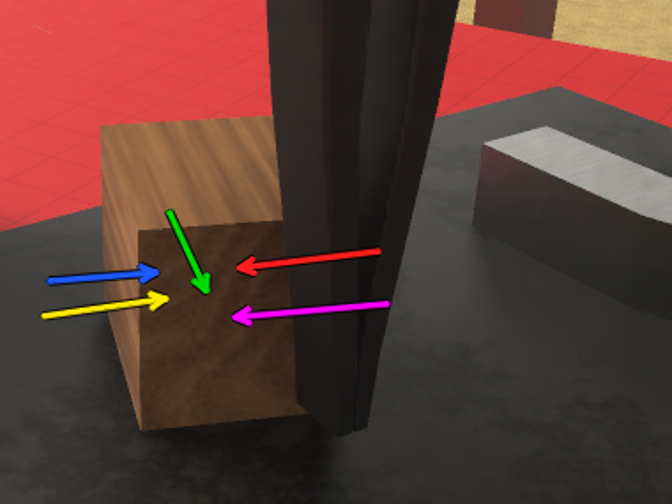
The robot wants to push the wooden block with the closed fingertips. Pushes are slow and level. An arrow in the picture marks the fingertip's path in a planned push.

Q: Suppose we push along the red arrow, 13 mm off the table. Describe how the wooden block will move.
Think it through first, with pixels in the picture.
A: The push goes from [378, 251] to [239, 267].
In the picture, it goes mostly left.
The center of mass is at [216, 263]. Projected to the push's height, it's at [215, 313].
The push's line passes above the center of mass.
Pushing left, above the center of mass, turns it counterclockwise.
Answer: It slides, and turns counterclockwise by about 25° (seen from above).
